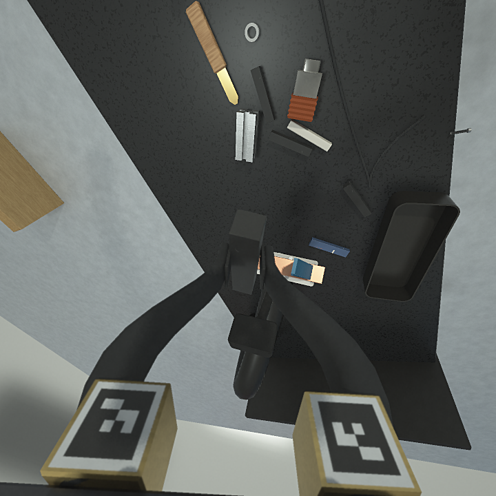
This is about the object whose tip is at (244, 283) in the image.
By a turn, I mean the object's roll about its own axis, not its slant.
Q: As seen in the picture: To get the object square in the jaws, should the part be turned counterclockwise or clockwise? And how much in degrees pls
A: 12 degrees counterclockwise
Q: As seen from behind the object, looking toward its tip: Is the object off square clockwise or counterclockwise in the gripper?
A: clockwise
